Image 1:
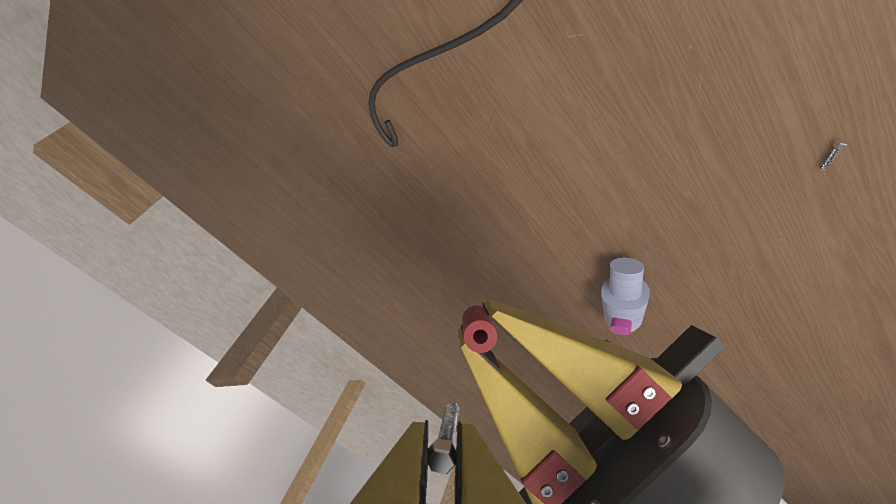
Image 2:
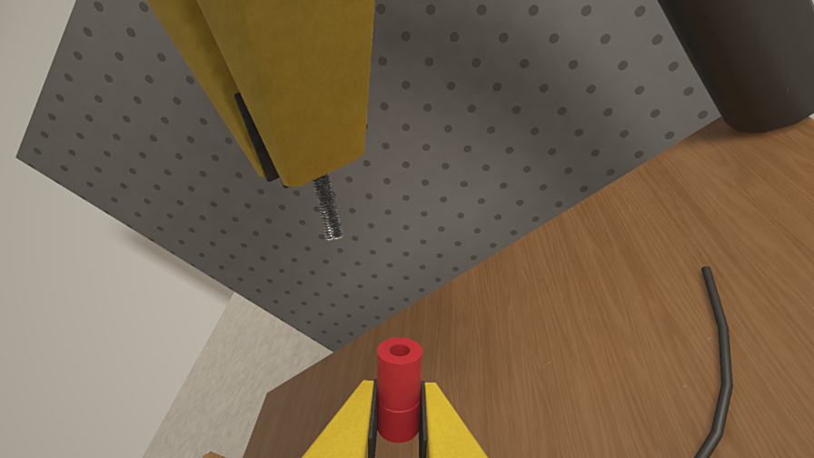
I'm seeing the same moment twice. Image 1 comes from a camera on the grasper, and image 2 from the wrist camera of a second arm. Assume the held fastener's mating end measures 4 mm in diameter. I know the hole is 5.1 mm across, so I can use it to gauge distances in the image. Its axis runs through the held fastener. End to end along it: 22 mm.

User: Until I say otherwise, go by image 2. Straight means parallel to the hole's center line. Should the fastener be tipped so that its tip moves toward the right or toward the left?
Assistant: Its tip should move toward the left.

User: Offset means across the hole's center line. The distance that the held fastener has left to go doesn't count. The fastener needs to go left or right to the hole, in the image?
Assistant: Right
